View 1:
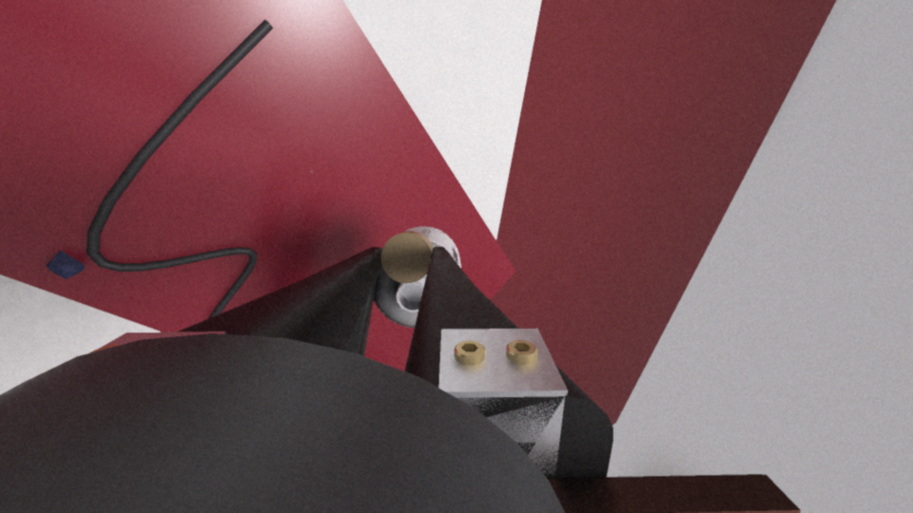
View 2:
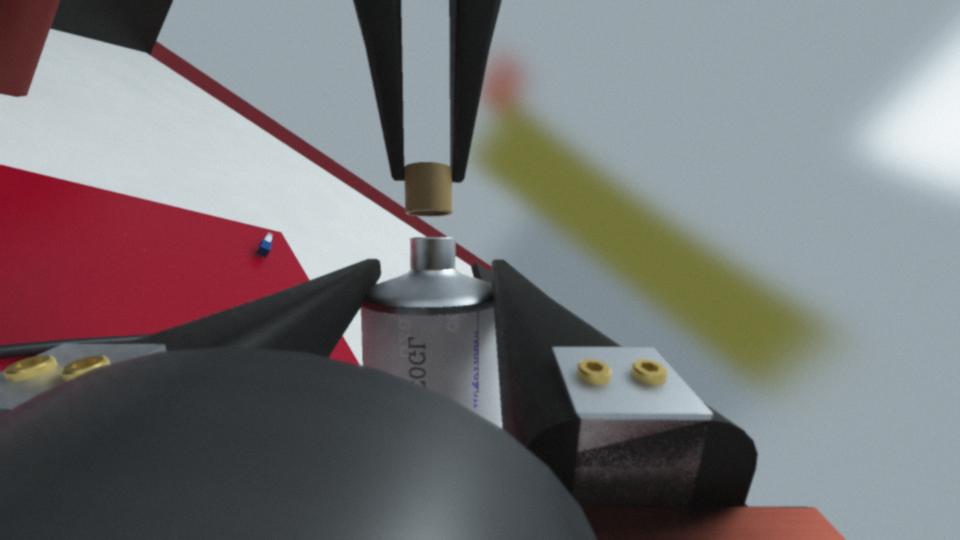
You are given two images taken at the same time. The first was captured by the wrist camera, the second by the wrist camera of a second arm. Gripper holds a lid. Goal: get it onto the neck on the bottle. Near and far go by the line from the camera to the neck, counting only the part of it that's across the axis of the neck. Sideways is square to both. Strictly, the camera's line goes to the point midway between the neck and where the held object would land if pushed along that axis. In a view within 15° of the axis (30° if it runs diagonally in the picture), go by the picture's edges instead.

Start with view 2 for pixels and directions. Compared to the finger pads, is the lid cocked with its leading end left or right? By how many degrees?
0.6 degrees left
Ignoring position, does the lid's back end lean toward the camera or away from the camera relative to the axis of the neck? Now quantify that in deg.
5.6 degrees away
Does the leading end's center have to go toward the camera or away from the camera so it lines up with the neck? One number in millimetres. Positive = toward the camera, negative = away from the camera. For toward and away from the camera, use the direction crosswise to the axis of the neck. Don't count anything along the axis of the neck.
+28.9
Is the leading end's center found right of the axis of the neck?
No
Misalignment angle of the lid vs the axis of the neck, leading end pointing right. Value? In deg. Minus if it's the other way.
+0.3
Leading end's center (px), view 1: (411, 253)
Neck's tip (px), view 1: (412, 297)
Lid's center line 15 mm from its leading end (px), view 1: (408, 256)
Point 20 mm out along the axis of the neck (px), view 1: (409, 309)
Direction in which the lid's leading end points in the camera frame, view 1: [-0.03, -0.12, 0.99]
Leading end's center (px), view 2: (428, 213)
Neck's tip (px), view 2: (432, 237)
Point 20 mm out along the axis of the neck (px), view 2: (432, 190)
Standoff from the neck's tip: 11.6 mm
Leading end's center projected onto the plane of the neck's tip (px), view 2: (429, 236)
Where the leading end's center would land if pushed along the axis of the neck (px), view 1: (413, 248)
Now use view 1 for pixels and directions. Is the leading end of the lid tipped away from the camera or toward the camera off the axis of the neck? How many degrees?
5.3 degrees away
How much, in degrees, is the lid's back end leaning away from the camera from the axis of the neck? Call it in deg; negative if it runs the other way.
-5.3
